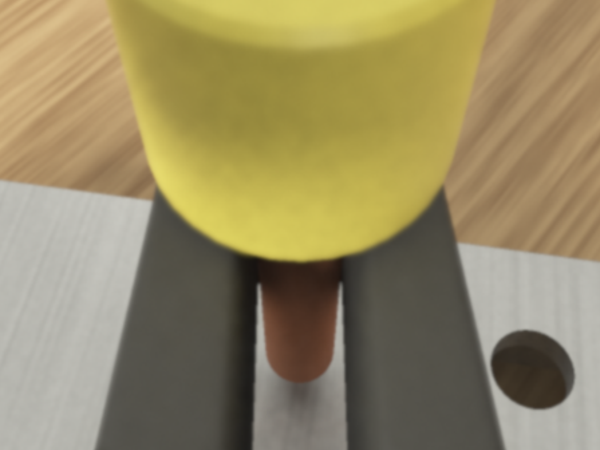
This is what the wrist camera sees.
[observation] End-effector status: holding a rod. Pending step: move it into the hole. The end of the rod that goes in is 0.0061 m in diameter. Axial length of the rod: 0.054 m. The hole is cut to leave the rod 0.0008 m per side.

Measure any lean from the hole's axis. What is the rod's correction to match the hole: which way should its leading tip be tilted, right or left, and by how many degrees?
Right, 2 degrees
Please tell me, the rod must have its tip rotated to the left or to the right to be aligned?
To the right.
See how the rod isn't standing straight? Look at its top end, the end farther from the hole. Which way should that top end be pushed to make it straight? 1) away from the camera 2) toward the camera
1
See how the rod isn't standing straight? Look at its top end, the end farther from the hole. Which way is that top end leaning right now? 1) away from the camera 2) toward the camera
2
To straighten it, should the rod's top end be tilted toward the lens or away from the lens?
Away from the lens, 5 degrees.
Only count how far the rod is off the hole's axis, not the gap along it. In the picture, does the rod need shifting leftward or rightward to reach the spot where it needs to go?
It needs shifting rightward.
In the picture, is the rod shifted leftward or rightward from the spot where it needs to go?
It's shifted leftward.
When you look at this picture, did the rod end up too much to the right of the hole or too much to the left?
left
